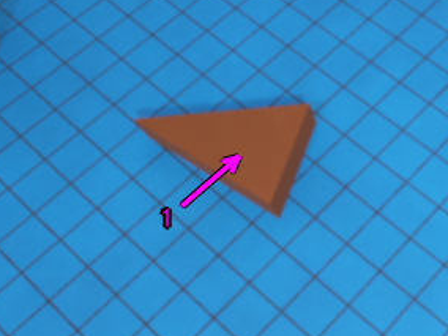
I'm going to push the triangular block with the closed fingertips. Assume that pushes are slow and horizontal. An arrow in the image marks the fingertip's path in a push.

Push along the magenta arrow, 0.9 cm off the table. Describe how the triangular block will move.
It slides along with almost no turn.
